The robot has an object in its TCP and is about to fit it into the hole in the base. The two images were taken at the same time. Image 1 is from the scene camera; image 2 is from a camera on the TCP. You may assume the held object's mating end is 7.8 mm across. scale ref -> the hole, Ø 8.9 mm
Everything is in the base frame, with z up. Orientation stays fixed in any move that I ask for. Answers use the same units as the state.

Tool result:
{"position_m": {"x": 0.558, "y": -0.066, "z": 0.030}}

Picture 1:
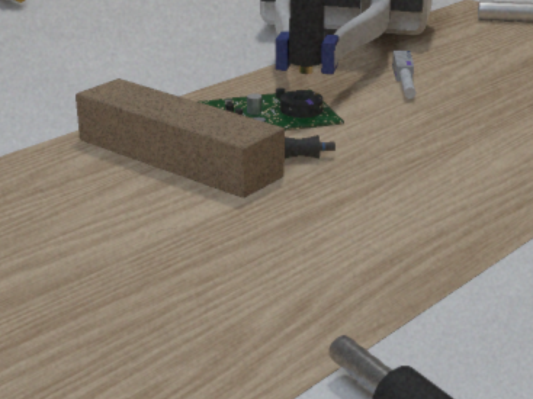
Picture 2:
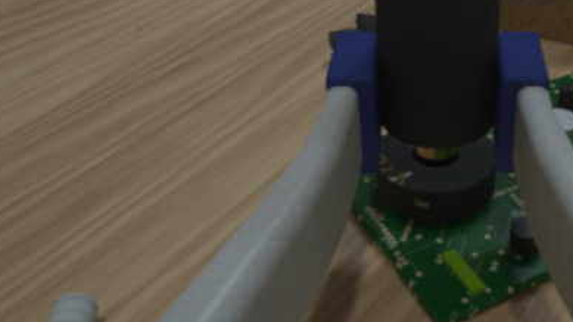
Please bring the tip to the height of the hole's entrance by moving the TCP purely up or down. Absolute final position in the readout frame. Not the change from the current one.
{"x": 0.558, "y": -0.066, "z": 0.020}
